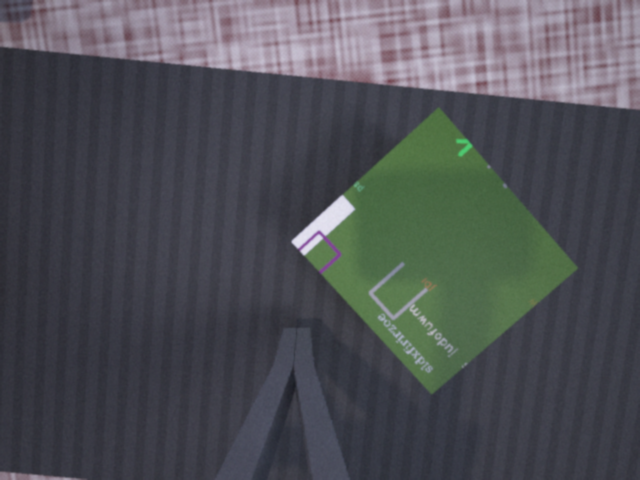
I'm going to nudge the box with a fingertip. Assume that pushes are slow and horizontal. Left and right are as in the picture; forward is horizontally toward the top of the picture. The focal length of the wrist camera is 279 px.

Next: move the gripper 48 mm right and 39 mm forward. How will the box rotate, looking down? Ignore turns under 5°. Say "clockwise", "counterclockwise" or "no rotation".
no rotation

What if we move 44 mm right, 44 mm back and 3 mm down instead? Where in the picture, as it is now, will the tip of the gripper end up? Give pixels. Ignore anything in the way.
(395, 431)

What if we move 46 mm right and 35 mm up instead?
(435, 385)
